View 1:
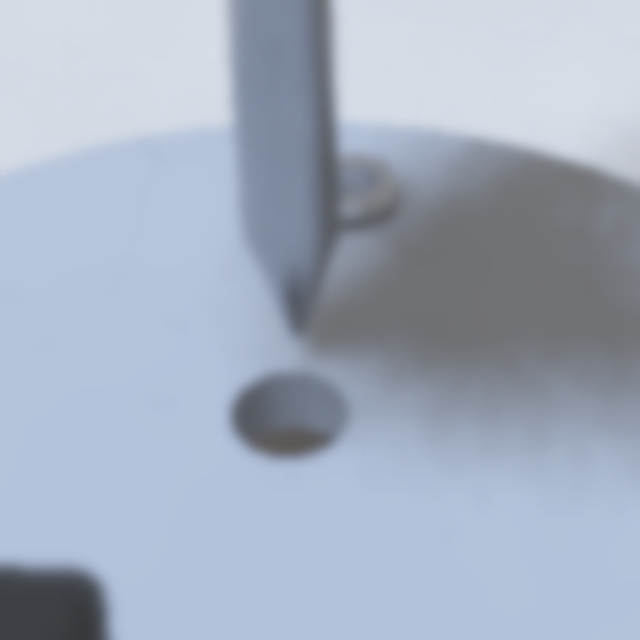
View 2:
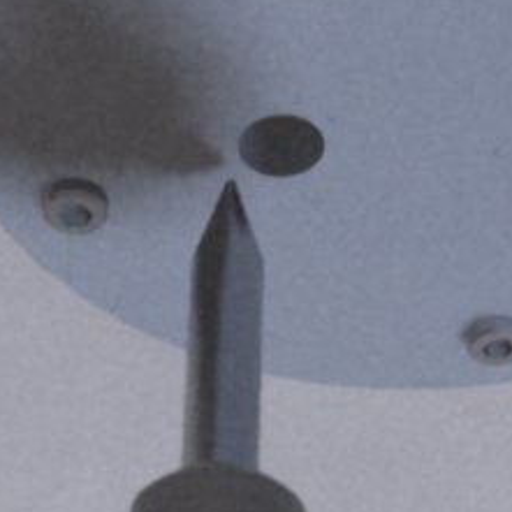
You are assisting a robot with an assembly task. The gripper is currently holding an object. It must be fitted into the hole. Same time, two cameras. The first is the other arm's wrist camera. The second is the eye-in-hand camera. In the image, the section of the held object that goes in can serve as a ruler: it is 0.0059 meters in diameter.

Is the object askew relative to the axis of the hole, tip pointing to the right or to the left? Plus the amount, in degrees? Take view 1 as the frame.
0°
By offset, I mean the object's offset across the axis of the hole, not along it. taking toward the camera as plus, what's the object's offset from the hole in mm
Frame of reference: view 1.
-4.5 mm
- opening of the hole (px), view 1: (289, 414)
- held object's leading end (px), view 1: (296, 333)
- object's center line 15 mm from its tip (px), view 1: (286, 145)
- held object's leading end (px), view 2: (230, 183)
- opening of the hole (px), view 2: (281, 146)
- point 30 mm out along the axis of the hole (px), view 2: (279, 441)
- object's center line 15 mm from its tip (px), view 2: (225, 324)
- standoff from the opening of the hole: 2.1 mm
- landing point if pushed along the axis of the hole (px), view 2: (231, 164)
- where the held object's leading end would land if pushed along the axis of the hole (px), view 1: (298, 358)
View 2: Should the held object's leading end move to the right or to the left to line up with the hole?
right
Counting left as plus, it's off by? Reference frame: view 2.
4.1 mm
